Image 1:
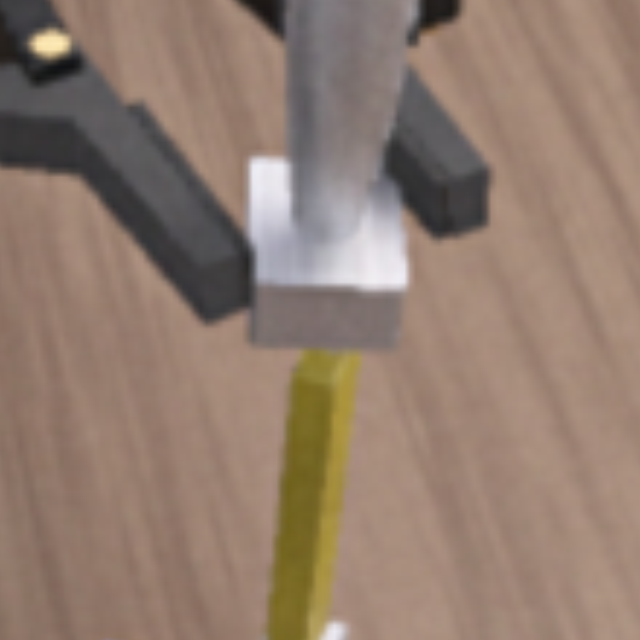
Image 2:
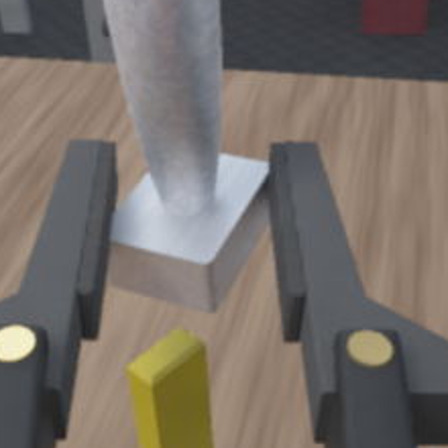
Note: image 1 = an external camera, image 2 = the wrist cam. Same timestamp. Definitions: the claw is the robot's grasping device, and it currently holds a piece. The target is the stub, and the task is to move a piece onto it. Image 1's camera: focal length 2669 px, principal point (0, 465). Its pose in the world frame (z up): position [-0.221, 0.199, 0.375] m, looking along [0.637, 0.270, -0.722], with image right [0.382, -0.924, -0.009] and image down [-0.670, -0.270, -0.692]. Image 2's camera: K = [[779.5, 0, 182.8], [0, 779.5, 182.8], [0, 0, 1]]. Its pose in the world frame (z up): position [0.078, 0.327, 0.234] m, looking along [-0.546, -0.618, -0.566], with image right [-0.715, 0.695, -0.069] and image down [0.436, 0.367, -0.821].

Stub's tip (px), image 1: (328, 346)
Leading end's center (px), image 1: (319, 287)
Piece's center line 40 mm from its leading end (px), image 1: (350, 6)
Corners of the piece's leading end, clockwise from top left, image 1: (243, 223), (387, 228), (399, 354), (246, 349)
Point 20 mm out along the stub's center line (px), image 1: (341, 227)
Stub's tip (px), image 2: (166, 351)
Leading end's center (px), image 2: (194, 248)
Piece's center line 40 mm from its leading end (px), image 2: (163, 12)
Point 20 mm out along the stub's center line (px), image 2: (155, 257)
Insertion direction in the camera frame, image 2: [0.07, 0.82, 0.57]
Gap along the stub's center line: 16.8 mm
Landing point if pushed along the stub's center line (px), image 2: (200, 325)
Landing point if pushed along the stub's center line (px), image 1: (308, 386)
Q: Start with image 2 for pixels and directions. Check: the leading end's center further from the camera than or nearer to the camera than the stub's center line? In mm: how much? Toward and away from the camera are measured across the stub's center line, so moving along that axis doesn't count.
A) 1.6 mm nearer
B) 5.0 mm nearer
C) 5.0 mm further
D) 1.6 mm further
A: C
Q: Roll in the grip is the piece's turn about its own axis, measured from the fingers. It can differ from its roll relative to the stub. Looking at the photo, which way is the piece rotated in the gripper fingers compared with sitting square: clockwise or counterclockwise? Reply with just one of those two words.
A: clockwise
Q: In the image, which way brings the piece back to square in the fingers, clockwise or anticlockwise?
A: anticlockwise
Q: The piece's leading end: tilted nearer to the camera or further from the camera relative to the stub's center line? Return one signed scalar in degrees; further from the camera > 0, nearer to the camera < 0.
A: 2.4
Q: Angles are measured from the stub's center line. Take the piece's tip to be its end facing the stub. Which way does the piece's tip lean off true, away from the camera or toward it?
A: Away
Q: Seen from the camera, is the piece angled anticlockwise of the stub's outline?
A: Yes
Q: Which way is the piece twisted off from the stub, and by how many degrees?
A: Counterclockwise, 19.7°
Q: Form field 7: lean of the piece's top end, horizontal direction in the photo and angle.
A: Left, 2.3°
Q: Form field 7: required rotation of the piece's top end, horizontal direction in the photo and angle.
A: Right, 2.3°
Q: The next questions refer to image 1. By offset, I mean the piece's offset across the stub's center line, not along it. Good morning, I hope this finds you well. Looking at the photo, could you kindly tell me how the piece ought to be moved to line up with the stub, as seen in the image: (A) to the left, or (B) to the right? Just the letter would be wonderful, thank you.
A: B
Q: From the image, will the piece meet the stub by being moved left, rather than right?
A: No
